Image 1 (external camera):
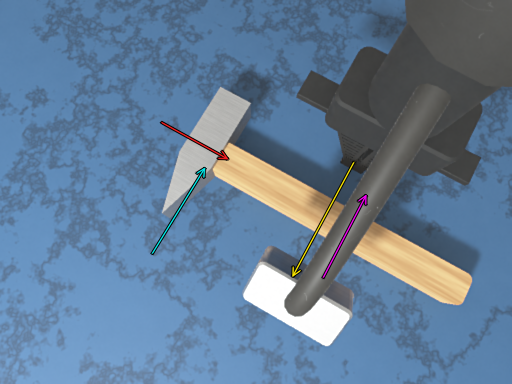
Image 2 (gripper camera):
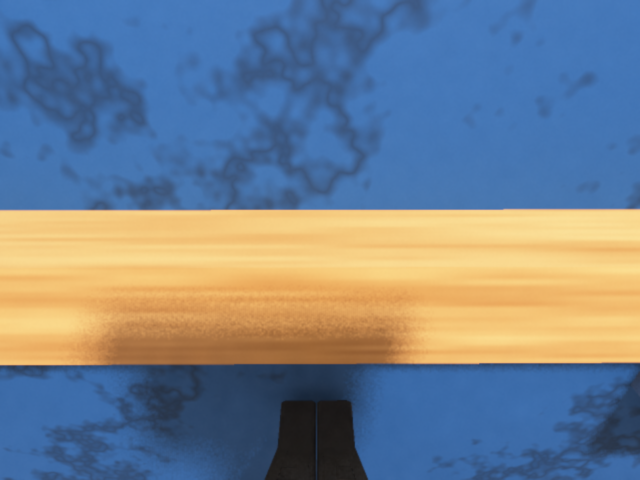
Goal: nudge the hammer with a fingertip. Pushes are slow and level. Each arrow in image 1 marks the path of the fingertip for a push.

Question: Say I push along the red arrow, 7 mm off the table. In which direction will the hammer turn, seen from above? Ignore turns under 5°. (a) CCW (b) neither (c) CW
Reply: b

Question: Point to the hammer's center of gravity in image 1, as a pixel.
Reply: [223, 154]
